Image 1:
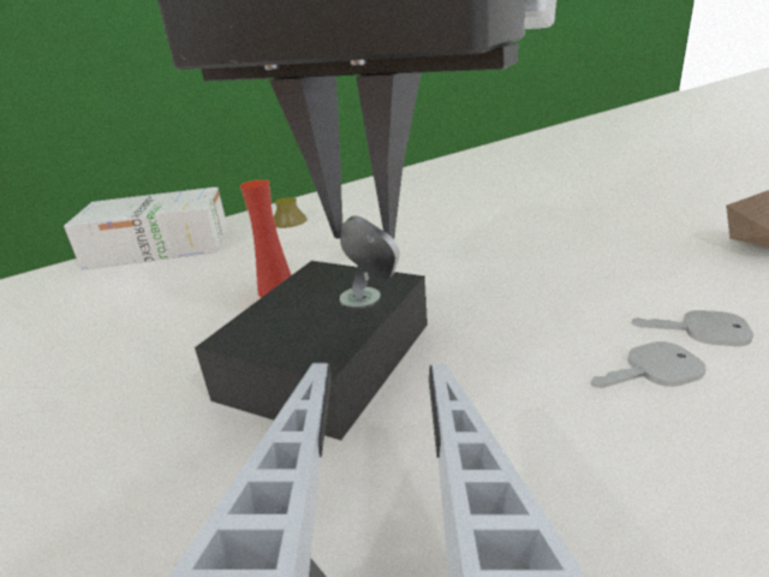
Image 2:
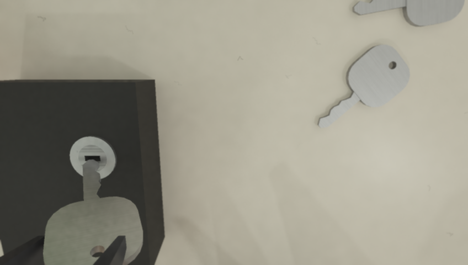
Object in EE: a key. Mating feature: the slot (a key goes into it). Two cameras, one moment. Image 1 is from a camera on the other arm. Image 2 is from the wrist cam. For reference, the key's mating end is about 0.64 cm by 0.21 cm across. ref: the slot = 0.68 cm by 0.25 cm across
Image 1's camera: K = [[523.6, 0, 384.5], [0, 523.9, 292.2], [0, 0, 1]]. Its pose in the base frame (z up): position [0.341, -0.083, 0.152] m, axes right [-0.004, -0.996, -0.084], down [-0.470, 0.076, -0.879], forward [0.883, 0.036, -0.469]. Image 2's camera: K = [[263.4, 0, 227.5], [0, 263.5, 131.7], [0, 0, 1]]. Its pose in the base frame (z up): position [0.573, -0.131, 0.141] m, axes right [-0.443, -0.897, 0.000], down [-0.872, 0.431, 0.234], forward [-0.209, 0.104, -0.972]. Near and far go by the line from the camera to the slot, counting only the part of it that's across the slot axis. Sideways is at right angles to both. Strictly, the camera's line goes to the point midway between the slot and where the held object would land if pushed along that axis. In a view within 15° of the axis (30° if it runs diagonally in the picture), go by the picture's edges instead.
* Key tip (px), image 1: (357, 295)
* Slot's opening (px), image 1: (359, 296)
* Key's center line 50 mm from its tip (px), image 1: (373, 231)
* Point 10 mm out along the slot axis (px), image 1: (357, 278)
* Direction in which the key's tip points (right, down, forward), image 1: [-0.17, 0.53, 0.83]
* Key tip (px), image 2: (90, 161)
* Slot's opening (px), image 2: (92, 158)
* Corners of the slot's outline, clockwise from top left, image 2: (84, 155), (100, 155), (100, 161), (85, 161)
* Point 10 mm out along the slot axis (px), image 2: (80, 166)
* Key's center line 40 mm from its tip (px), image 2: (96, 236)
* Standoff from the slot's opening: 0.9 mm
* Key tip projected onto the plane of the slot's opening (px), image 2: (91, 161)
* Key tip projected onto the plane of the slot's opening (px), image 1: (357, 297)

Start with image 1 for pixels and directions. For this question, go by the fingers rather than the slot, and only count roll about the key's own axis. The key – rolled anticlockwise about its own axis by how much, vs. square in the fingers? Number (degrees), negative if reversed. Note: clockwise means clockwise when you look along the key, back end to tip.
-13

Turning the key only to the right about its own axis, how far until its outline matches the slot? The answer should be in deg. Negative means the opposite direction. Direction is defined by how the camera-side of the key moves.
8

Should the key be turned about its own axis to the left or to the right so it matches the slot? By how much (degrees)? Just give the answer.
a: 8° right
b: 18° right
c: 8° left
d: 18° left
a

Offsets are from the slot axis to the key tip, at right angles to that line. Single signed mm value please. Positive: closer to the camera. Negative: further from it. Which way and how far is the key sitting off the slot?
0.7

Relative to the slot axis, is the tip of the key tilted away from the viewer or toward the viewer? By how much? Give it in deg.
Away, 31°

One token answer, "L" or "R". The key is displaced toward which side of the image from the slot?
L

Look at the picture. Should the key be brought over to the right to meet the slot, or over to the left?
right
